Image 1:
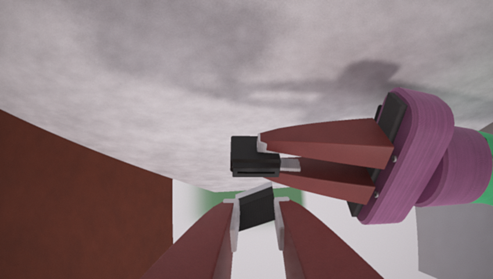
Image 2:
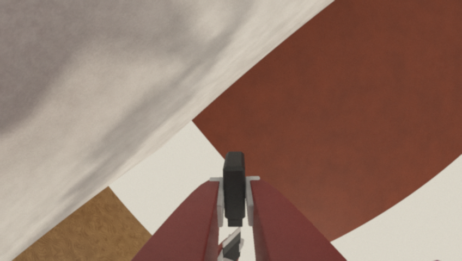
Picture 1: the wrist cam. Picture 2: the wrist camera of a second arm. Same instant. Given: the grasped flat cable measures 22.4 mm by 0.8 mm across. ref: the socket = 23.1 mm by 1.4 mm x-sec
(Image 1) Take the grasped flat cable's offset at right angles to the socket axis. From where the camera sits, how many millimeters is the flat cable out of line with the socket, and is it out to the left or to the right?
2.6 mm, to the left

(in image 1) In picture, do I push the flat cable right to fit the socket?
Yes

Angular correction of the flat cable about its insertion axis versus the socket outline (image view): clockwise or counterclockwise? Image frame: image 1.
clockwise

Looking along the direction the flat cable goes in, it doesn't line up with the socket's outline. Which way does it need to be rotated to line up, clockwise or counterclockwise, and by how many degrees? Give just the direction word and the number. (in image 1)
clockwise 28

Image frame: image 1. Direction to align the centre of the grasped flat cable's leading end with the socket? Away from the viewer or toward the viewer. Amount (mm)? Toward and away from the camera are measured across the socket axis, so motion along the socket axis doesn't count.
3.0 mm away

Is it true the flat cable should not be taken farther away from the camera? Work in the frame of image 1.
No

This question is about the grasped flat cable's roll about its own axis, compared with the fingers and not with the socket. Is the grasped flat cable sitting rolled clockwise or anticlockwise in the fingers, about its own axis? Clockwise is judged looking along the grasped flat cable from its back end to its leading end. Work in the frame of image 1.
anticlockwise
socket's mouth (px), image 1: (256, 172)
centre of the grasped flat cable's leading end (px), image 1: (253, 188)
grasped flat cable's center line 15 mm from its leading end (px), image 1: (254, 208)
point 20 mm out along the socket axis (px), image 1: (258, 195)
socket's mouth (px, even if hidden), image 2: (235, 214)
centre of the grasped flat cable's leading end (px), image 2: (232, 233)
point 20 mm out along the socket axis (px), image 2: (236, 240)
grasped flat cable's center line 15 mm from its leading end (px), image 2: (232, 251)
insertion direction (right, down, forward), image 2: [-0.03, -0.99, -0.17]
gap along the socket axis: 16.7 mm
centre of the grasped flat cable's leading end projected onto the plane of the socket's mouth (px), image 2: (231, 211)
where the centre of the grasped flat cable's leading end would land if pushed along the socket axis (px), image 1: (251, 169)
